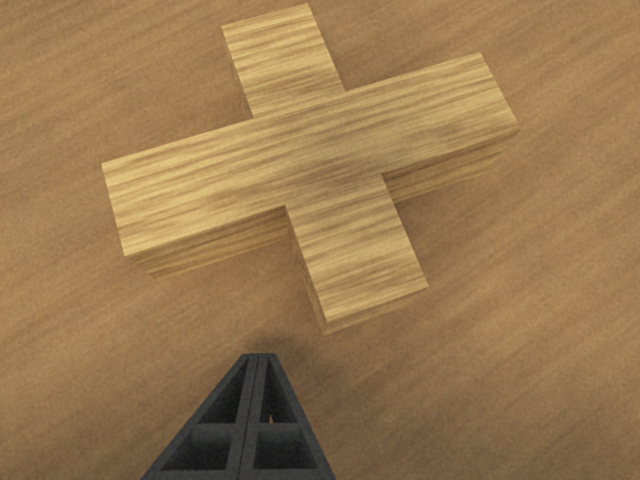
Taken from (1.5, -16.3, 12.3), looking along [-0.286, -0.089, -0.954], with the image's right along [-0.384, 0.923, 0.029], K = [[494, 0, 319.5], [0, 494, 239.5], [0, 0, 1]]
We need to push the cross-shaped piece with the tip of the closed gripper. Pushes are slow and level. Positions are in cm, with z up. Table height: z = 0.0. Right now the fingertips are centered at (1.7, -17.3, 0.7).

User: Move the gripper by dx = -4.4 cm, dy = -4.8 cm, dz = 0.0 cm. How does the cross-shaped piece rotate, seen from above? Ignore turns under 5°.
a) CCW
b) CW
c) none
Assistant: b

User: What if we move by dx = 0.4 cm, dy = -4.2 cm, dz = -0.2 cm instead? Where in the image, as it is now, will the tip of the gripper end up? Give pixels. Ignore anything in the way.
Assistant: (88, 324)

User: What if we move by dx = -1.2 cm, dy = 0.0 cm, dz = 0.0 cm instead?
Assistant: (281, 334)

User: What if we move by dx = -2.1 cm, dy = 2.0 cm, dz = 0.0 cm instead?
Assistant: (378, 329)
